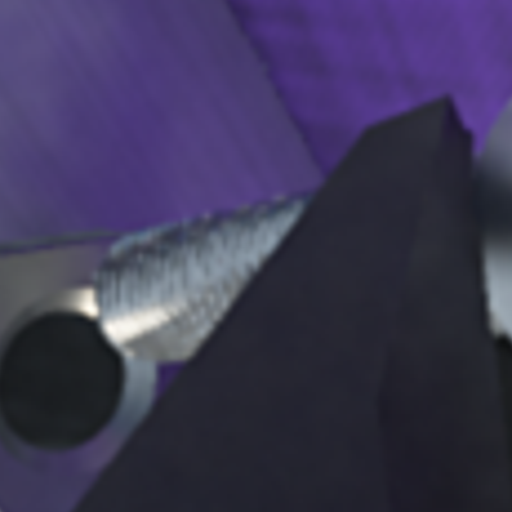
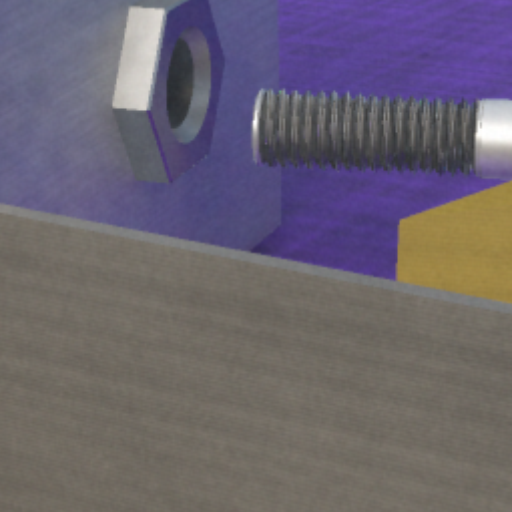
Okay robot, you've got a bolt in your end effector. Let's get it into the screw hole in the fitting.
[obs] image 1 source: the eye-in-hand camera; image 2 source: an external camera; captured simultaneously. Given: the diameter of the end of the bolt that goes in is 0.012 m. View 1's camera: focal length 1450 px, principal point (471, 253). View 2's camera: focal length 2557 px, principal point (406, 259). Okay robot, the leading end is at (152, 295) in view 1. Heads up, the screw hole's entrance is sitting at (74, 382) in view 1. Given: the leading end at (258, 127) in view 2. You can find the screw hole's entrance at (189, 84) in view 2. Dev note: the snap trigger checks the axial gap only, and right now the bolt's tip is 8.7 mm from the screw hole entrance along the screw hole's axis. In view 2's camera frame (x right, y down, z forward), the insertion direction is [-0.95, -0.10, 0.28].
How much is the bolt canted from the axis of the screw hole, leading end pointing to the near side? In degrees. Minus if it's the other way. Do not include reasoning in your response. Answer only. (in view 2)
10
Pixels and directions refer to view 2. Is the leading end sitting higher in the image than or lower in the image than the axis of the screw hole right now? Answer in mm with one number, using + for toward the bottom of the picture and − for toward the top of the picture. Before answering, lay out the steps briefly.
Leading end at (258, 127), screw hole at (189, 84)
Gap along the axis ≈ 8.7 mm
Pushed straight in, it lands at (203, 122)
Its miss has a component of 36.7 px toward the bottom of the picture
Scale that way ≈ 6.8 px/mm
Offset = 36.7 / 6.8 = 5.4 mm
Answer: 5.4
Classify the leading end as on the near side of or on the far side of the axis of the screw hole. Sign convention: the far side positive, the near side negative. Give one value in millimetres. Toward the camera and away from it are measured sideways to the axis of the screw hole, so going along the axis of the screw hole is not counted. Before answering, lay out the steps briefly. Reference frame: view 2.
View 2: leading end at (258, 127), screw hole at (189, 84)
View 1: leading end at (152, 295), screw hole at (74, 382)
Let g be the gap along the axis, d the offset away from view 2's camera, and s the offset downward in view 2
s ≈ 5.4 mm
In view 2 it looks 10.7 mm out along the axis: 0.93 g + 0.37 d = 10.7
In view 1 it looks -8.9 mm across the axis (down is positive): -0.81 d - 0.59 s = -8.9
Solving: g = 8.7 mm, d = 7.1 mm
Answer: 7.1
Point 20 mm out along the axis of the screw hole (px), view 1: (199, 411)
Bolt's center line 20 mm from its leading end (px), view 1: (272, 277)
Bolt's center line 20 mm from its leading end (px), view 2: (393, 134)
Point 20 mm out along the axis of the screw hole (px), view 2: (318, 95)
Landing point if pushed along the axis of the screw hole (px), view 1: (100, 288)
